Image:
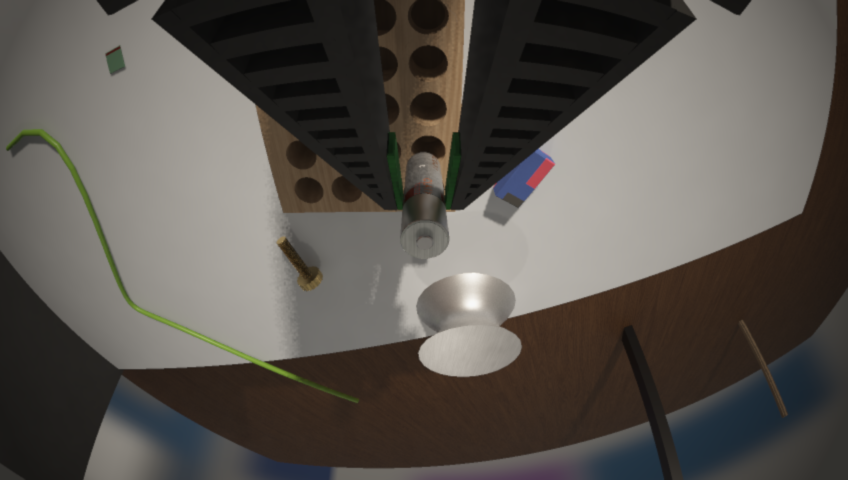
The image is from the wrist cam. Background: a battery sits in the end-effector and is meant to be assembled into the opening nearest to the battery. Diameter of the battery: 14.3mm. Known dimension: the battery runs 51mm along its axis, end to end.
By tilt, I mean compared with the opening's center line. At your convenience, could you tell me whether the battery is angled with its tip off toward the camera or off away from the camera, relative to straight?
Away
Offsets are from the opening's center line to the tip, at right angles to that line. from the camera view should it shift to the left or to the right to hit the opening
to the right
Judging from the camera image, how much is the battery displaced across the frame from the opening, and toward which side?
2.0 mm toward the left
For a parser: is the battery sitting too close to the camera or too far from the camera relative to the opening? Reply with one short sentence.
It is too far from the camera.
